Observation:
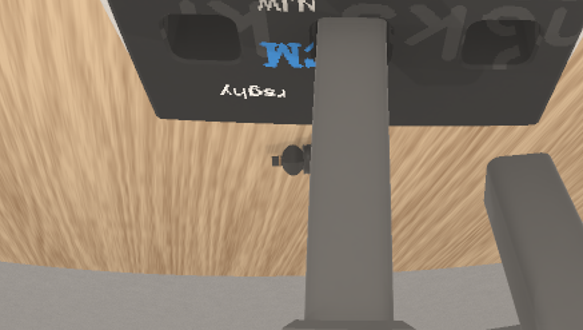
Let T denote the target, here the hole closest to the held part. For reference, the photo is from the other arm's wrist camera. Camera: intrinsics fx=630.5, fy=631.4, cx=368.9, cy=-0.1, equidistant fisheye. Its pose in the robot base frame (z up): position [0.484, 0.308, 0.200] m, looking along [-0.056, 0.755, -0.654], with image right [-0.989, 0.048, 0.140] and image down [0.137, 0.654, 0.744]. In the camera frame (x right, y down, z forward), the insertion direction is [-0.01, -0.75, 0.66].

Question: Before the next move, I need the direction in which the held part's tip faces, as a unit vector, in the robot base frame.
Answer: [-0.06, 0.46, -0.88]
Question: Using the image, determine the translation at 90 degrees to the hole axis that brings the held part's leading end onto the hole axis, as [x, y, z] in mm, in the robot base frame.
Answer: [1.2, -7.6, -0.2]
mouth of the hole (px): [500, 45]
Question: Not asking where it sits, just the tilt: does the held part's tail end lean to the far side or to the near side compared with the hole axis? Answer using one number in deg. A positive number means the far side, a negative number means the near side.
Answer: -26.0
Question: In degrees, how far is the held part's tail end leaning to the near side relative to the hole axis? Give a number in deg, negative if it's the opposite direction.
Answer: 26.0
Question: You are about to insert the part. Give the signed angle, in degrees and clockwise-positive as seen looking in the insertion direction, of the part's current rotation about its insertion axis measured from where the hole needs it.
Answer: -3.3°
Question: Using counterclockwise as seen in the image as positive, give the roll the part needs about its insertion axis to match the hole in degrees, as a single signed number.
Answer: -3.3
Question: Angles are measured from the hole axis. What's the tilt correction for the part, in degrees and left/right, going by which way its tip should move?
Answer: 8.7° right
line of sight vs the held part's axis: 41.0°
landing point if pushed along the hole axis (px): [502, 80]
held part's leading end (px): [517, 181]
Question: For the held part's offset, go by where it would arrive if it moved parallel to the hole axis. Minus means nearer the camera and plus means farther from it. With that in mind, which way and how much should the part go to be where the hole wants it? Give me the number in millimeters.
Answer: -7.6 mm
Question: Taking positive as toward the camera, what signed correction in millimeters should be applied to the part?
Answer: +7.6 mm
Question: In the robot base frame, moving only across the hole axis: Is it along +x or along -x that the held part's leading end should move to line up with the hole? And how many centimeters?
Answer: 0.12 cm +x
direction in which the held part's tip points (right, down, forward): [-0.04, -0.36, 0.93]
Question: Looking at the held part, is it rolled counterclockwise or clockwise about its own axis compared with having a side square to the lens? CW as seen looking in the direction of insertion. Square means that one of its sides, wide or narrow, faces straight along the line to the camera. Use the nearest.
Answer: clockwise
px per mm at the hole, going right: 8.3
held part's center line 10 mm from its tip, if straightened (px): [528, 261]
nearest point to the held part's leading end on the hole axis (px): [517, 152]
